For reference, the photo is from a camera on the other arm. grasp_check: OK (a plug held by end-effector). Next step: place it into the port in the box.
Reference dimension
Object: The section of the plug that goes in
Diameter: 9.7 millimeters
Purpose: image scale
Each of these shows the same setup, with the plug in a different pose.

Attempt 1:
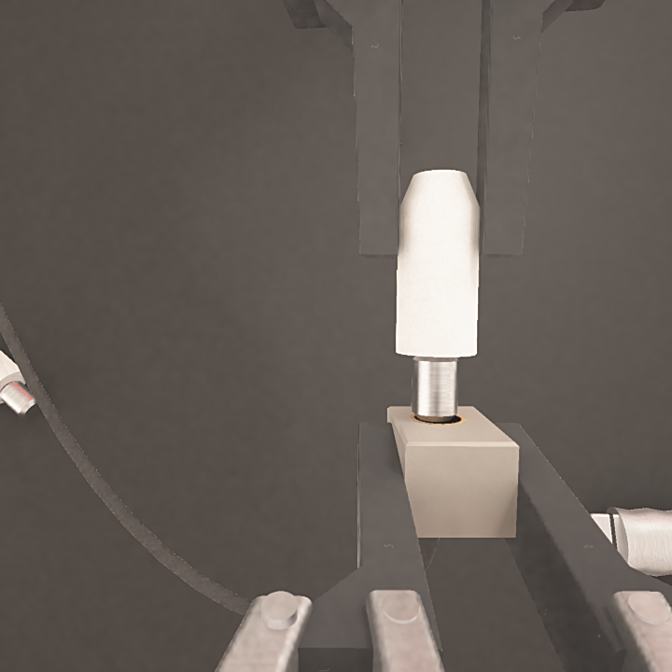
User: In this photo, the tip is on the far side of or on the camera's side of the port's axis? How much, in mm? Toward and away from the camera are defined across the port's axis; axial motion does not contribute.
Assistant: Camera's side, 1 mm

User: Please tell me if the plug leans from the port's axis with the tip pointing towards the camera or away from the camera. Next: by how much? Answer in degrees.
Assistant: Towards, 2°
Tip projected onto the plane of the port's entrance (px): (434, 419)
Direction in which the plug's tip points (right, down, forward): [-0.01, 1.00, 0.07]

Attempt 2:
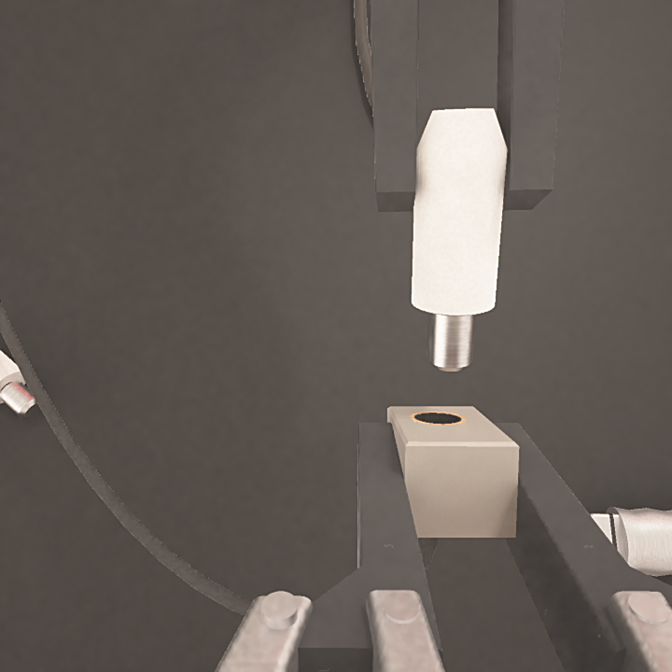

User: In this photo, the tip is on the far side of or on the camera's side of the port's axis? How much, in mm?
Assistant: Far side, 1 mm

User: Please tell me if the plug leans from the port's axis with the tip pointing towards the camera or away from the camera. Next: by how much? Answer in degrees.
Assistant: Away, 15°
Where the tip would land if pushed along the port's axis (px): (447, 417)
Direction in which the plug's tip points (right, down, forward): [0.03, 0.94, 0.35]

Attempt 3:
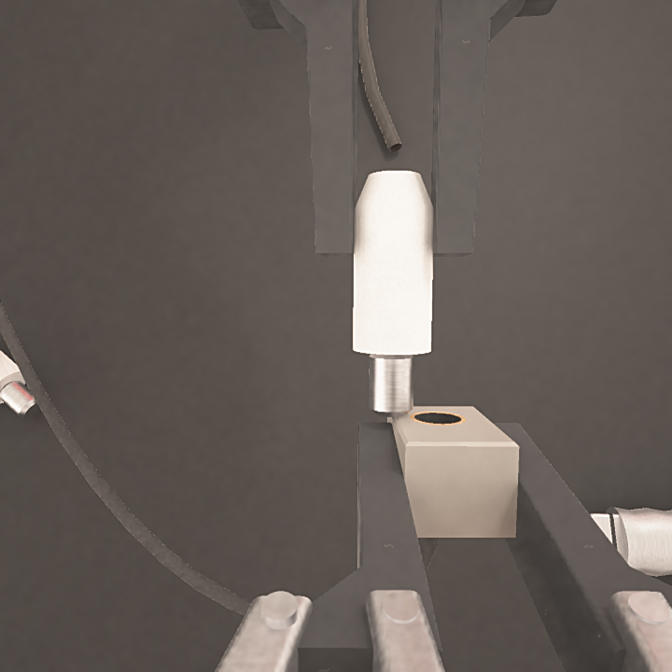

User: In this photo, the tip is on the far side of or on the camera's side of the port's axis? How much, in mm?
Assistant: 0 mm

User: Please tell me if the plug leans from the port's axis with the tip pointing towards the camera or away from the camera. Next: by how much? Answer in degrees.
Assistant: 0°
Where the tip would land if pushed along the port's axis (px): (390, 415)
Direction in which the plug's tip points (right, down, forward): [0.00, 1.00, 0.10]

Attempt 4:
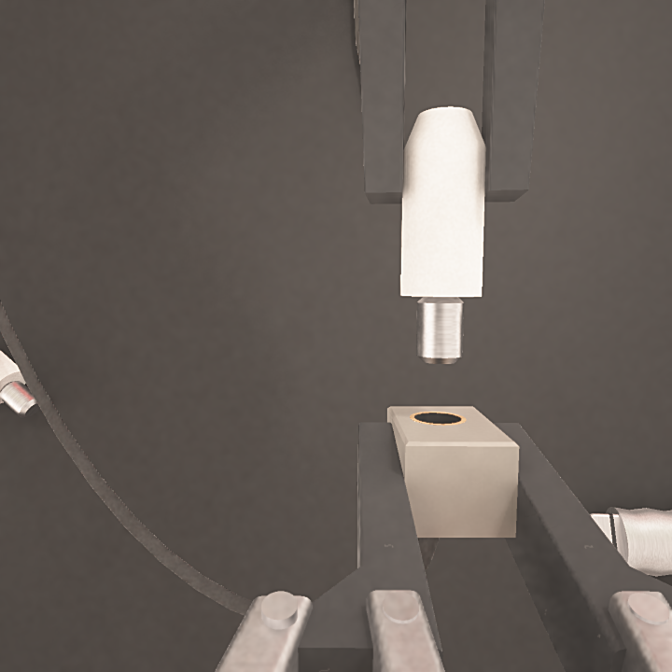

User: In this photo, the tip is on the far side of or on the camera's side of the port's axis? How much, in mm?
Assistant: 0 mm

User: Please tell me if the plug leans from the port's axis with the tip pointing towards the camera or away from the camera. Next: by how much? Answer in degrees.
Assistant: 0°
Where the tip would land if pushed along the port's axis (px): (437, 418)
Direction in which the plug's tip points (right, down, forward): [0.00, 1.00, 0.10]

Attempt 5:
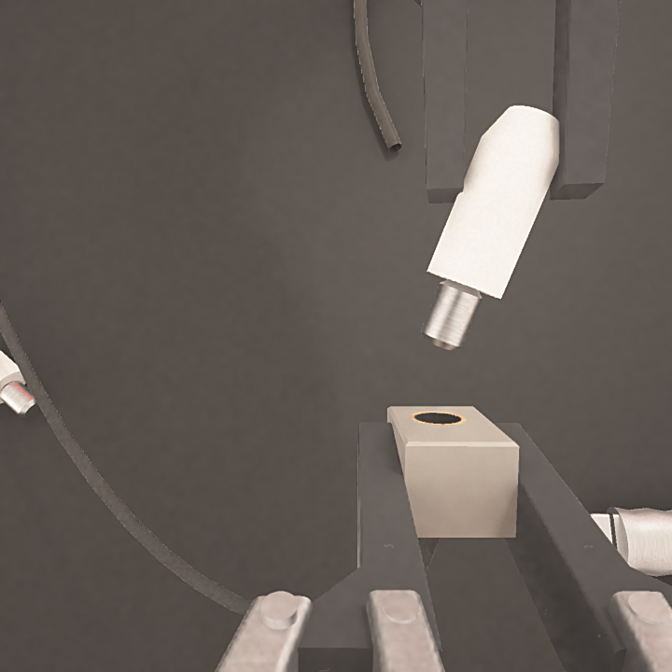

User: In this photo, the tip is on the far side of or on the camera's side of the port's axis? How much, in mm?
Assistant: Far side, 4 mm
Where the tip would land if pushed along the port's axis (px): (436, 413)
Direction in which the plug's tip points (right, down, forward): [-0.35, 0.92, 0.15]

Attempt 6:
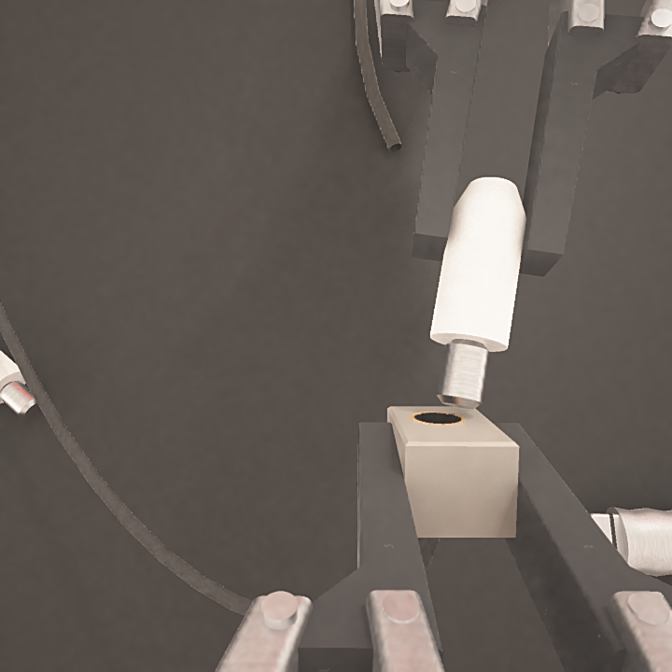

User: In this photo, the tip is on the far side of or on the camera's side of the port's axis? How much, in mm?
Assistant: Far side, 1 mm

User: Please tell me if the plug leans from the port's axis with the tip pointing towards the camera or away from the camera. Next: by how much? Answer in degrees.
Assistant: Towards, 17°
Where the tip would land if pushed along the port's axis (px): (457, 417)
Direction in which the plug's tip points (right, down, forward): [-0.20, 0.97, -0.16]
